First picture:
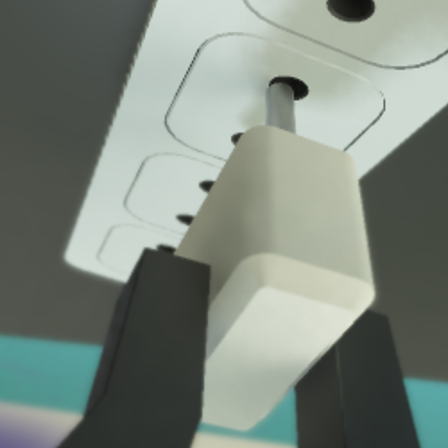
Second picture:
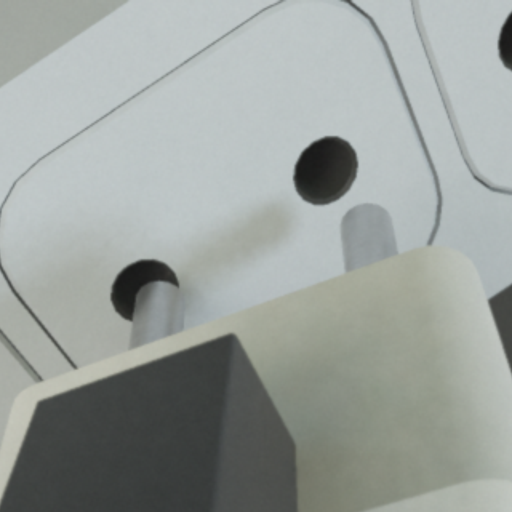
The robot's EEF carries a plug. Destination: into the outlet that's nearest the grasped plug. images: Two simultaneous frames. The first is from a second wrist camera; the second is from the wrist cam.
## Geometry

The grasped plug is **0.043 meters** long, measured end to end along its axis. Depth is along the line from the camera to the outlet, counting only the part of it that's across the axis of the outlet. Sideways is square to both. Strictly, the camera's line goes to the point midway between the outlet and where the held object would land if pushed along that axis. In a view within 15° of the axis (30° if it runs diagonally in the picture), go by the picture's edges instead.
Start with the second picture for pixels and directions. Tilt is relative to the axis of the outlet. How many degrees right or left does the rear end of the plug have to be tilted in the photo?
20° right.

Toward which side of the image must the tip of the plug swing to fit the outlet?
Left

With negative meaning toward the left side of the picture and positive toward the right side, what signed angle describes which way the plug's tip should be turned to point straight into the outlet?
-20°

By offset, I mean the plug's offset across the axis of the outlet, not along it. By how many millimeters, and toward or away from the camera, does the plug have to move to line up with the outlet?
1 mm toward the camera.

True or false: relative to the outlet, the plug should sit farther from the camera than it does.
False

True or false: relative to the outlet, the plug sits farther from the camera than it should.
True

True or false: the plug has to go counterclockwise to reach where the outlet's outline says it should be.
True.

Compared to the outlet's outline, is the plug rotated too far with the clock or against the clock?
with

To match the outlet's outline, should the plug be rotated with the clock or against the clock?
against
